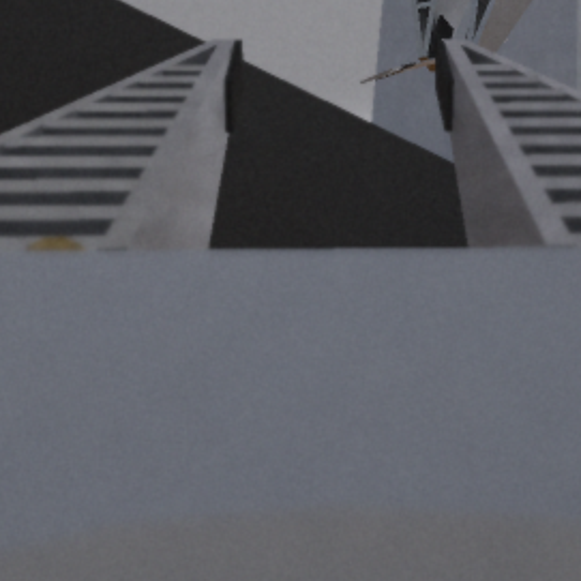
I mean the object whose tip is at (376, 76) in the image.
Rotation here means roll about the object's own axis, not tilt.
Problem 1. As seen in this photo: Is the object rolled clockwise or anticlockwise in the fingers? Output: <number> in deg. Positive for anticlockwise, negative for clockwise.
12

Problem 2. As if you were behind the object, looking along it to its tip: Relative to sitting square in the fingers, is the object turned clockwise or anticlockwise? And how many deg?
Clockwise, 12°
